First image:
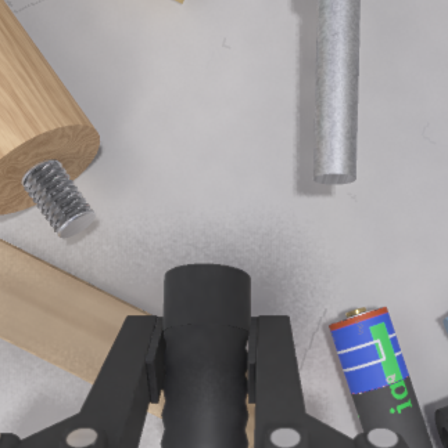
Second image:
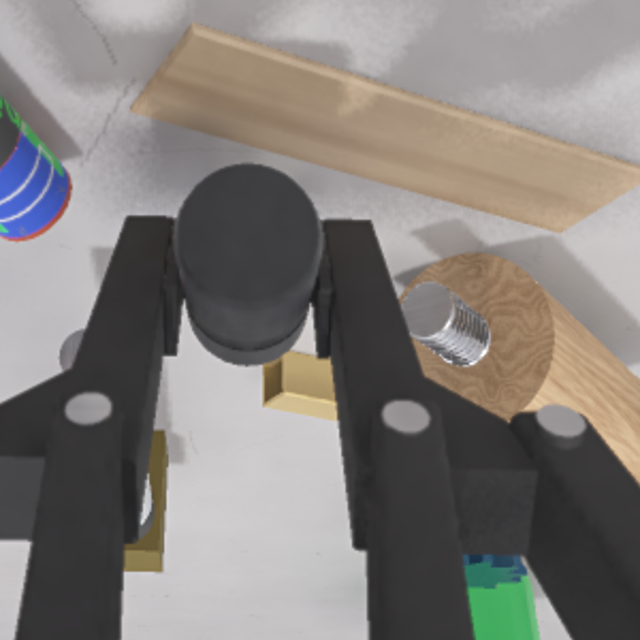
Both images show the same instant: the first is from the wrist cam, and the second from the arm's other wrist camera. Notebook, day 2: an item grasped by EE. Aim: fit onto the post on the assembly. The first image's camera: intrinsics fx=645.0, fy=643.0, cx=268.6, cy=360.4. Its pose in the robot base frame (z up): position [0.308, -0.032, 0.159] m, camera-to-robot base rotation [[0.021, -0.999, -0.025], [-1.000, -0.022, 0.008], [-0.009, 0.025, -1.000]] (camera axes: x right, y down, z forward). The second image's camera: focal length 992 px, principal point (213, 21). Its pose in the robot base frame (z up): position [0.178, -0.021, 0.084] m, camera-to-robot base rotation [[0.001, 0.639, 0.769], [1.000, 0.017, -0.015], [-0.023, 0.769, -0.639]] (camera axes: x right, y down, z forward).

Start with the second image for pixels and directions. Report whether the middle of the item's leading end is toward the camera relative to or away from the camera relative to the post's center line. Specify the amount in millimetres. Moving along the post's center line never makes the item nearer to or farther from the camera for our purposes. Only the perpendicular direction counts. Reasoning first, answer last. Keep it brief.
The second image: leading end at (247, 303), post at (86, 354)
The first image: leading end at (207, 276), post at (334, 179)
Let g be the gap along the axis, d the offset away from the second image's camera, and s the offset to the right in the second image
s ≈ 26.4 mm
In the second image it looks -0.1 mm out along the axis: 0.38 g + 0.91 d - 0.18 s = -0.1
In the first image it looks 20.1 mm out along the axis: 0.97 g + 0.25 d + 0.02 s = 20.1
Solving: g = 21.1 mm, d = -3.7 mm
Answer: Toward, 3.7 mm

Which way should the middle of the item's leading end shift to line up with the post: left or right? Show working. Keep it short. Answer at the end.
Leading end at (247, 303), post at (86, 354)
Gap along the axis ≈ 21.3 mm
Pushed straight on, it lands at (244, 356)
Its miss has a component of 156.9 px right
Scale that way ≈ 5.94 px/mm
Offset = 156.9 / 5.94 = 26.4 mm
Answer: Left

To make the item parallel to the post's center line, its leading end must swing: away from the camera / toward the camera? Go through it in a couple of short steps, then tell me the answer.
If it were straight, the item would be seen about 24° from end-on
It's seen about 12° from end-on
Its rear end leans 24 - 12 = 12° toward the camera, so its leading end points away from the camera
Answer: Toward

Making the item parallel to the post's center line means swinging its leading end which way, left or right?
Left

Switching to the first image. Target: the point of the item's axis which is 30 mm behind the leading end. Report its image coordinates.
(205, 415)

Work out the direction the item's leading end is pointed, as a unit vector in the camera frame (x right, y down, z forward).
[0.00, -0.98, 0.17]

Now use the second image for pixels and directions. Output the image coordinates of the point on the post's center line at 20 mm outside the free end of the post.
(73, 304)

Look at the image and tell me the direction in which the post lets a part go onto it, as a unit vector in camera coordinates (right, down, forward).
[0.00, 0.64, 0.77]

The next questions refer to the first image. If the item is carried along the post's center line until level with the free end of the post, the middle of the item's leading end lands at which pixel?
(209, 177)

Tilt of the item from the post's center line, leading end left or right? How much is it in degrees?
Left, 1°

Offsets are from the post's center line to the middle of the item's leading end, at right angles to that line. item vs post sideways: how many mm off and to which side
26.7 mm, left
